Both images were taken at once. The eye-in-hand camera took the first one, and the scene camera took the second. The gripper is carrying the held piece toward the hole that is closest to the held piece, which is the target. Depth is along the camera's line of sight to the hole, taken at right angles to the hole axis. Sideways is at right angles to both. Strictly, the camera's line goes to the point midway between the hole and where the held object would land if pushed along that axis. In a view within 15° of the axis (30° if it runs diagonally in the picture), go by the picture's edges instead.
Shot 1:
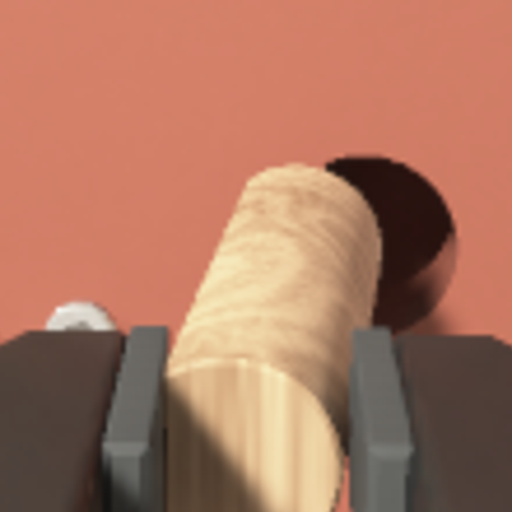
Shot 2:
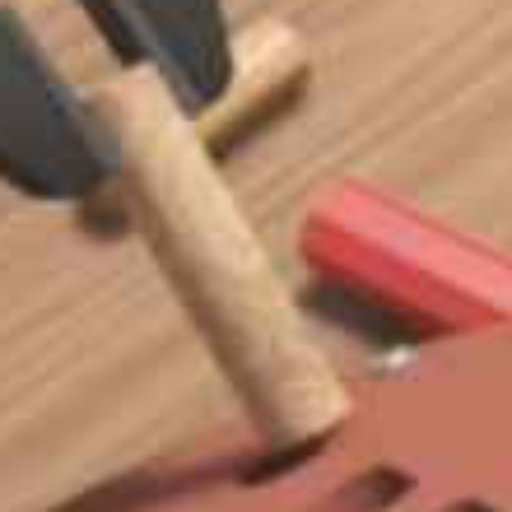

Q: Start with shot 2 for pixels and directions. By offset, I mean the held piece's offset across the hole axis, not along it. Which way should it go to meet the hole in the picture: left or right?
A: Left

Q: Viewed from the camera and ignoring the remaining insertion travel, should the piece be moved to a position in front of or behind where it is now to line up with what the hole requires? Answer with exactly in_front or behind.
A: in_front

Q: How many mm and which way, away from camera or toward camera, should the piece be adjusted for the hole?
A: 1.6 mm toward the camera.

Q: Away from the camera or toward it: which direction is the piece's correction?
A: Toward the camera.

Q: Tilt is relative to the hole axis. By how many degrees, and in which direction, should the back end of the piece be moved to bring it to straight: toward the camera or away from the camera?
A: 4°, toward the camera

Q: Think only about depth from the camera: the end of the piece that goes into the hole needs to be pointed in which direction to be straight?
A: Away from the camera

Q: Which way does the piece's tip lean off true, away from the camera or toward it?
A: Toward
